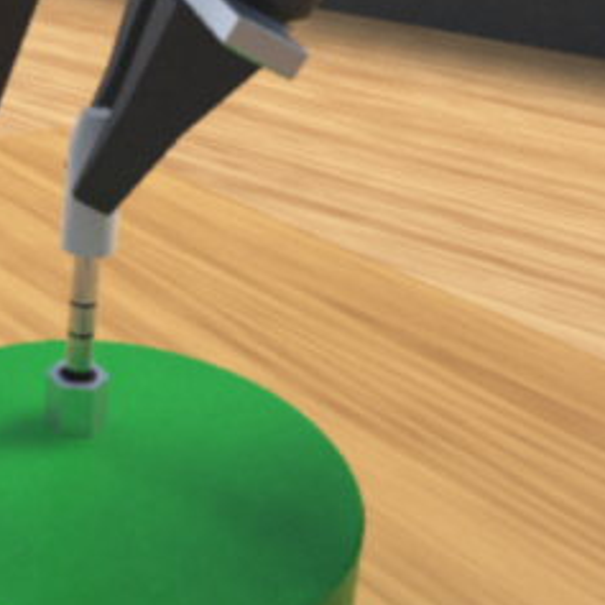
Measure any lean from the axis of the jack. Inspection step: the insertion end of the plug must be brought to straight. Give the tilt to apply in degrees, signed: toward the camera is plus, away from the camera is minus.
-2.7°
